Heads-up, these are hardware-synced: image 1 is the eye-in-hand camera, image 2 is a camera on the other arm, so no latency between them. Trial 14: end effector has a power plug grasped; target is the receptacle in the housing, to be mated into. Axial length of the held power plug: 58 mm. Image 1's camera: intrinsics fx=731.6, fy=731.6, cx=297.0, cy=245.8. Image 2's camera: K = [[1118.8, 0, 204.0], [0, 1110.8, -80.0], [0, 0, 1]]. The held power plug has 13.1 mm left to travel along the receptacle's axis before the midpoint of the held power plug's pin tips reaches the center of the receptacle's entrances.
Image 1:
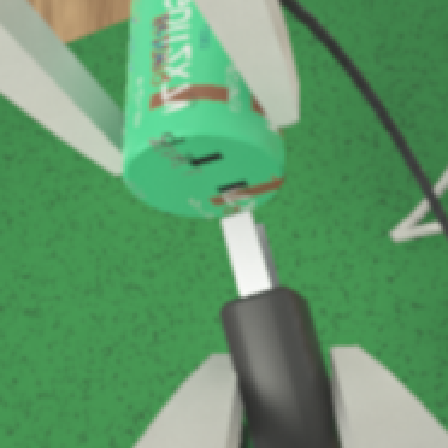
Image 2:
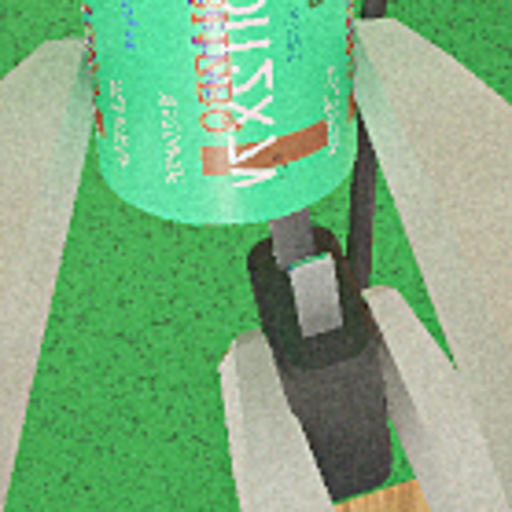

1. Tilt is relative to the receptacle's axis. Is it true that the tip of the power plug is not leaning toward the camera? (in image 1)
No
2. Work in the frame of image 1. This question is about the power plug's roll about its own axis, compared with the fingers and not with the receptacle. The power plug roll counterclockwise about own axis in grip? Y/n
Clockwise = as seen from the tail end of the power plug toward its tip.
yes
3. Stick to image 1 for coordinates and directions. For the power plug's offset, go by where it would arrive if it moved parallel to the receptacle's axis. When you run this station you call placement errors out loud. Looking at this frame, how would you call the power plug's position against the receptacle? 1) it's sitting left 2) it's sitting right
2
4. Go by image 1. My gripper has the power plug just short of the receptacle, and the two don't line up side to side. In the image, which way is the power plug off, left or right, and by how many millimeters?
Right, 4.8 mm
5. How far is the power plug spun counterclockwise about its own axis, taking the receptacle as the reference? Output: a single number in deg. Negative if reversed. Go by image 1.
-11
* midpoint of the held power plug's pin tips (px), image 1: [242, 220]
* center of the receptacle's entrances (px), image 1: [219, 173]
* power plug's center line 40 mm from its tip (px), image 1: [292, 404]
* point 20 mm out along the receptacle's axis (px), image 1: [220, 253]
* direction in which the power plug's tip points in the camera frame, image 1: [-0.27, -0.94, 0.21]
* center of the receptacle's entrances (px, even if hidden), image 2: [258, 153]
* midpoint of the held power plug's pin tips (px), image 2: [296, 225]
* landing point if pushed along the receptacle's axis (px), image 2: [293, 149]
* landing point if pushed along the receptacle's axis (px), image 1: [241, 169]
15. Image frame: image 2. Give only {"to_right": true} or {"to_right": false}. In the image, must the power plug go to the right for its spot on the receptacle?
{"to_right": false}
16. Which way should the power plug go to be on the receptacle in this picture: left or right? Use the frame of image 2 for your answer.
left
